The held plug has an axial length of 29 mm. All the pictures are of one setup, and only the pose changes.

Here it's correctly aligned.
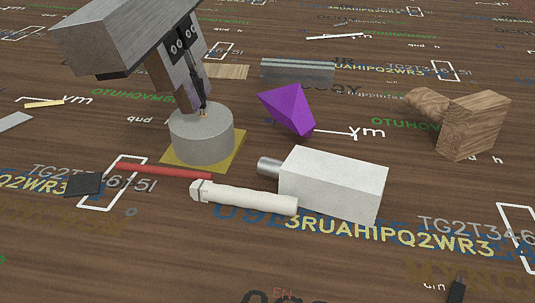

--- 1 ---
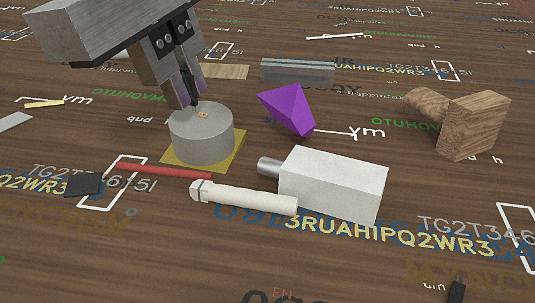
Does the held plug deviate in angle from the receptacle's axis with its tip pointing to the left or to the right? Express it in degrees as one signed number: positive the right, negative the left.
1
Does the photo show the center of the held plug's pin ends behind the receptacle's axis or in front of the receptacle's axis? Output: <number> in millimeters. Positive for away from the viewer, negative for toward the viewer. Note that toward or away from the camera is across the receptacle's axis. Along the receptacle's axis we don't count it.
-1.6
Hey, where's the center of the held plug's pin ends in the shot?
(194, 111)

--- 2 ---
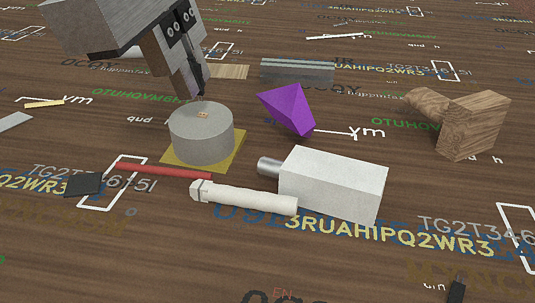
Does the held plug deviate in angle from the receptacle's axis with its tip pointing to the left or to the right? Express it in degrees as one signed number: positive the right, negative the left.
0
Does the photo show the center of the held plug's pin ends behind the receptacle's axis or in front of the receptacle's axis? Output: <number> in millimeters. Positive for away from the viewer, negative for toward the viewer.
-0.1
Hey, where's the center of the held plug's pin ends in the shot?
(200, 101)

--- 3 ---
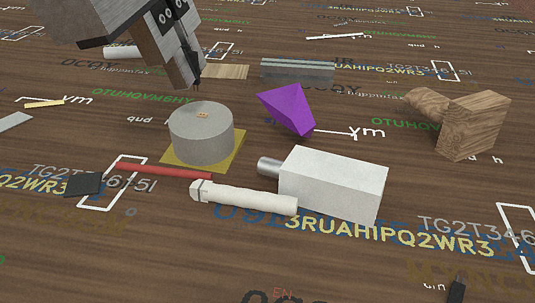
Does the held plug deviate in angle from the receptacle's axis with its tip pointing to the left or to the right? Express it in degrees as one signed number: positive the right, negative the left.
-2
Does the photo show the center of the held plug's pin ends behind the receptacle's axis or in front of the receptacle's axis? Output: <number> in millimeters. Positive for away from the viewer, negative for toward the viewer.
-0.3
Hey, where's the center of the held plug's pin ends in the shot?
(196, 90)

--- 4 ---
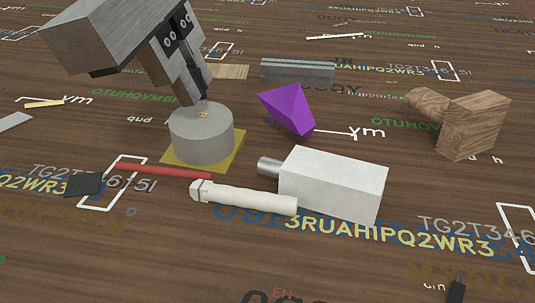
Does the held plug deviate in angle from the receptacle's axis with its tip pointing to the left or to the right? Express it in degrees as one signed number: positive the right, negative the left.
5
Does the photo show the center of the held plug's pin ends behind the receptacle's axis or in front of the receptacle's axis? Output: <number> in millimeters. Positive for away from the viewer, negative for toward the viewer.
1.9
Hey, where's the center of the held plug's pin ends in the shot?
(204, 104)

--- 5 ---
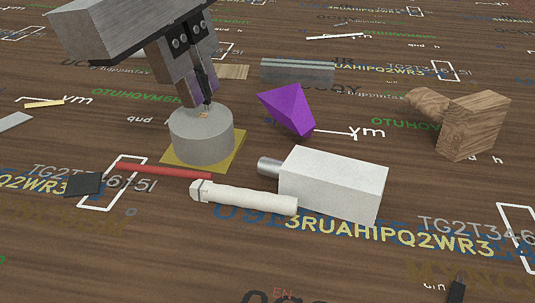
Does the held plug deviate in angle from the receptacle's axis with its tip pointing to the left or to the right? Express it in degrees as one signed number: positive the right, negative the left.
0
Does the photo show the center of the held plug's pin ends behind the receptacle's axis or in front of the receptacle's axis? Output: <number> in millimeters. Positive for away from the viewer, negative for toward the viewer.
2.8
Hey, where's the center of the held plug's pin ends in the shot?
(207, 109)

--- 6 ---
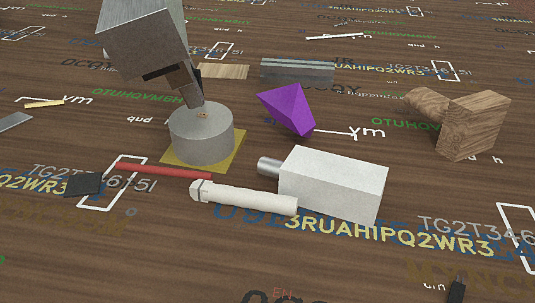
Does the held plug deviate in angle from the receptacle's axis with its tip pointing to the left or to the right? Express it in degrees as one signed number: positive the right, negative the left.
0
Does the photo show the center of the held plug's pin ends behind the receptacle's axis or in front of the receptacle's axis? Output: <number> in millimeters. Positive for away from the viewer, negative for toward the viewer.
0.7
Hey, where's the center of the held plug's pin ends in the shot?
(200, 106)

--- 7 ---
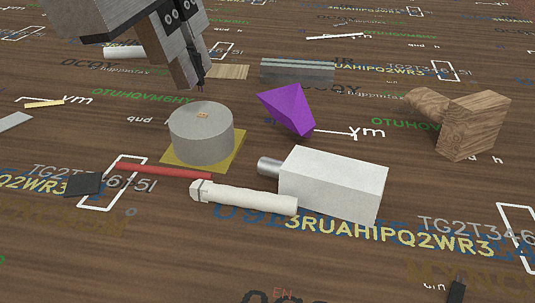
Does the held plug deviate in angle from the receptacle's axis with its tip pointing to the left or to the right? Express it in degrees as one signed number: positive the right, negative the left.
0
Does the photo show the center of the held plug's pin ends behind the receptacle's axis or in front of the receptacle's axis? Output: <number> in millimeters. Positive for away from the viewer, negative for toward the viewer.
1.6
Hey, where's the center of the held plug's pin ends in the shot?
(200, 91)
